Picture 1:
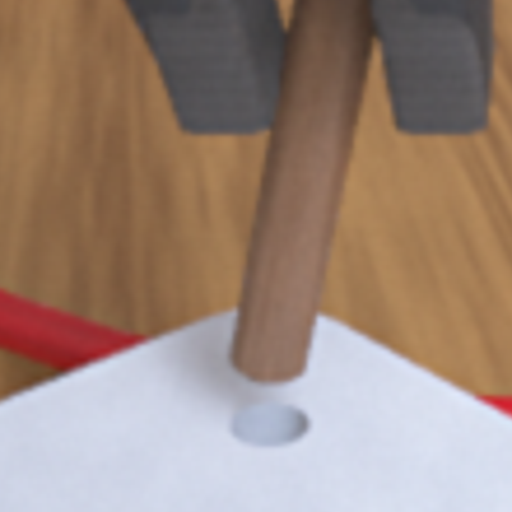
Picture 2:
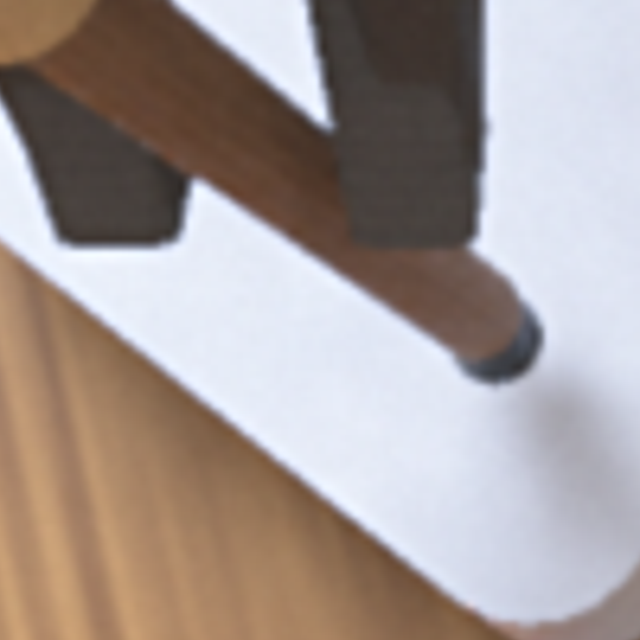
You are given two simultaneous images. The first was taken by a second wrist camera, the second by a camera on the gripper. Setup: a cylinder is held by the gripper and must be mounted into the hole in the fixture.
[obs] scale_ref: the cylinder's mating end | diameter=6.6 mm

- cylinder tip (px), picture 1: (267, 366)
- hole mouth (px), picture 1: (269, 424)
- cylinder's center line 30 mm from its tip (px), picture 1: (329, 48)
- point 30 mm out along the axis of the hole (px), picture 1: (263, 107)
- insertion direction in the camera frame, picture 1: [-0.10, 0.88, 0.47]
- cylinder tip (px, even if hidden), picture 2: (480, 316)
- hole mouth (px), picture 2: (496, 339)
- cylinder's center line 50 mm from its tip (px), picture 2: (77, 12)
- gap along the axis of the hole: 6.0 mm
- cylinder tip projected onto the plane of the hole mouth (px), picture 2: (498, 340)
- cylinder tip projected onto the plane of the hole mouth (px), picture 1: (268, 424)

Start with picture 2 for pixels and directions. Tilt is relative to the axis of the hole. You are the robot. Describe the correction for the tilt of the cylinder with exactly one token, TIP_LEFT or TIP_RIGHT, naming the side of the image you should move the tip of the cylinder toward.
TIP_LEFT

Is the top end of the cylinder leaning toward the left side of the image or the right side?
Left side

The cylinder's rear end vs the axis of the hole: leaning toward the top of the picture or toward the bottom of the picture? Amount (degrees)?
up, 0.6°
